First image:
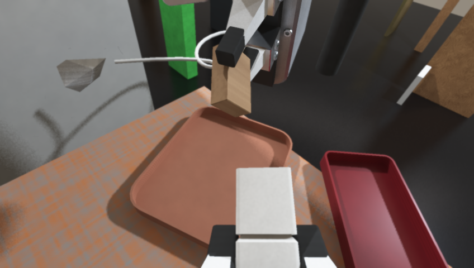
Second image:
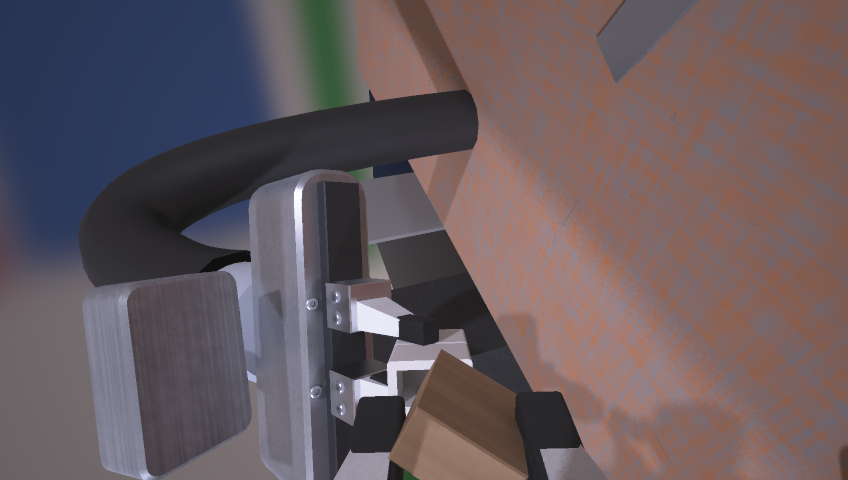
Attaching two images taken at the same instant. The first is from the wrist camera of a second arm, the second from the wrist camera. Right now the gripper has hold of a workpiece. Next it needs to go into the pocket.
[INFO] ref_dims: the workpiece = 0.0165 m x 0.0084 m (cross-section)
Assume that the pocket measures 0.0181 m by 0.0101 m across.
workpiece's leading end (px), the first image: x=231, y=109
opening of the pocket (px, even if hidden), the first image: x=262, y=178
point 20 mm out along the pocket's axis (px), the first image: x=260, y=122
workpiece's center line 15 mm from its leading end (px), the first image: x=231, y=77
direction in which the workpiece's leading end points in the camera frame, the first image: [0.00, 0.95, -0.30]
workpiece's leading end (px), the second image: x=467, y=388
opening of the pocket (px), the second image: x=430, y=388
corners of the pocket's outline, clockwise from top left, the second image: x=396, y=370, x=463, y=368, x=464, y=405, x=398, y=407
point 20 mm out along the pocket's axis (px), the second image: x=428, y=421
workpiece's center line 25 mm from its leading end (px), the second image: x=457, y=457
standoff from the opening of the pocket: 31.0 mm
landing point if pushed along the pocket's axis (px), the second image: x=459, y=346
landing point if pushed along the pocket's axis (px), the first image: x=230, y=184
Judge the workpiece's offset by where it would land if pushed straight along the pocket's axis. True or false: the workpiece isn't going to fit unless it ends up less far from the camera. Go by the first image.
True
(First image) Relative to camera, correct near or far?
Near
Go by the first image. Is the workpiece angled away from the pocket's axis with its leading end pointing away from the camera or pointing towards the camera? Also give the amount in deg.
away, 7°
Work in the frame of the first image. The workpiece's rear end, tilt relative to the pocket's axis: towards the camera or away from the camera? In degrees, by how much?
towards, 7°
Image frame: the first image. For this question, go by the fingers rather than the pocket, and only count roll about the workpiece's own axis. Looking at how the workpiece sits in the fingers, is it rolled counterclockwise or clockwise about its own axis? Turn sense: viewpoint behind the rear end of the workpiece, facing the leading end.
clockwise
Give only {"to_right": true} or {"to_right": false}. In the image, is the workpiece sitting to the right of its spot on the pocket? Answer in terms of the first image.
{"to_right": false}
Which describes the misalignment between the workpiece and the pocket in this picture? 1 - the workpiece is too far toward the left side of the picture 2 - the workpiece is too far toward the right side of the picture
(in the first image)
1
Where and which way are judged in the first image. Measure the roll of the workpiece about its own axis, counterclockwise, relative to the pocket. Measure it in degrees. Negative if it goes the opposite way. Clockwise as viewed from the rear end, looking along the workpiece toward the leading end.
-32
